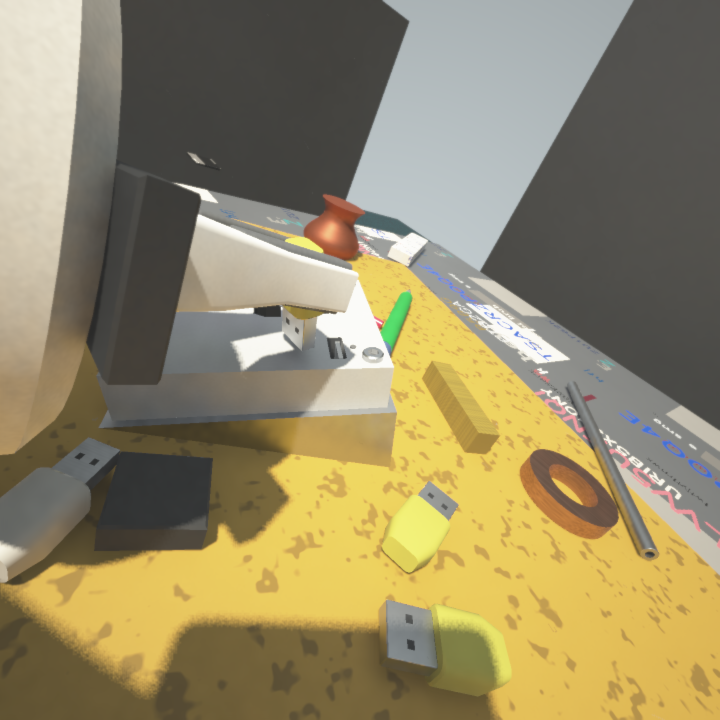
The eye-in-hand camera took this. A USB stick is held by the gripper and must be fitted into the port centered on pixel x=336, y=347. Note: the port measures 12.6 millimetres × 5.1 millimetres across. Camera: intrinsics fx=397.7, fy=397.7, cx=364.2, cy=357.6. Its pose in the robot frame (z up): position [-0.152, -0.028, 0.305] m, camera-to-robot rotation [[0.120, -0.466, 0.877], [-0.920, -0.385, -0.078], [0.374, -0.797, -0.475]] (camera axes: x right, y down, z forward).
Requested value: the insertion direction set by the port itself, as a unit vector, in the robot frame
[0.09, -0.27, -0.96]
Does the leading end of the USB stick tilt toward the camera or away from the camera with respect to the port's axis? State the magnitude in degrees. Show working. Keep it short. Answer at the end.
If it were straight, the USB stick would be seen about 58° from end-on
It's seen about 54° from end-on
Its rear end leans 58 - 54 = 4° toward the camera, so its leading end points away from the camera
Answer: Away, 4 degrees
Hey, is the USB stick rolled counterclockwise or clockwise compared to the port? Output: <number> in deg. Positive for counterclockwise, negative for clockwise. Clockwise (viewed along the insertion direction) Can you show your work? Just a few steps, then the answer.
Across its leading end, its midline runs from (291, 341) to (304, 337)
Matched to the port, that would run from (290, 338) to (305, 339)
So it's rolled about 29° counterclockwise
Answer: 29
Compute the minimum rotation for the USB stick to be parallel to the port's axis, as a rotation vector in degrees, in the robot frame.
[-4, 3, -1]
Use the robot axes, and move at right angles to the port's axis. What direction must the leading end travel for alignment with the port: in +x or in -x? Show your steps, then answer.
Move right ≈ 12.0 mm, along [0.21, -0.93, 0.29]
Move away from the camera ≈ 0.7 mm, along [0.97, 0.23, 0.03]
x: 12.0 × 0.21 + 0.7 × 0.97 = 3.2 mm
Answer: +x
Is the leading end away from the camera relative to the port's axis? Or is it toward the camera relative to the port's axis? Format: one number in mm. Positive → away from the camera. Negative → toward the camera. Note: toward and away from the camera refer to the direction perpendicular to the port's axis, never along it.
-0.7
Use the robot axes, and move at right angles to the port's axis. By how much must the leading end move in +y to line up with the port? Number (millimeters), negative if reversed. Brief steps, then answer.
Move right ≈ 12.0 mm, along [0.21, -0.93, 0.29]
Move away from the camera ≈ 0.7 mm, along [0.97, 0.23, 0.03]
y: 12.0 × -0.93 + 0.7 × 0.23 = -11.0 mm
Answer: -11.0
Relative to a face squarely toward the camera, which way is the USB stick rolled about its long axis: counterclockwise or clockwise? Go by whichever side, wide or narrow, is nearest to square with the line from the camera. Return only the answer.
Counterclockwise
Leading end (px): (297, 339)
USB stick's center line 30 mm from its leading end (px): (304, 246)
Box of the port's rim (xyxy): [326, 337, 347, 359]
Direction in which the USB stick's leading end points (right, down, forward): [-0.16, 0.78, 0.61]
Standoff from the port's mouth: 3.1 mm
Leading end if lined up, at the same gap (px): (336, 339)
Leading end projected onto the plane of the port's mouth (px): (297, 347)
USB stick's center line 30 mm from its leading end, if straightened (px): (297, 242)
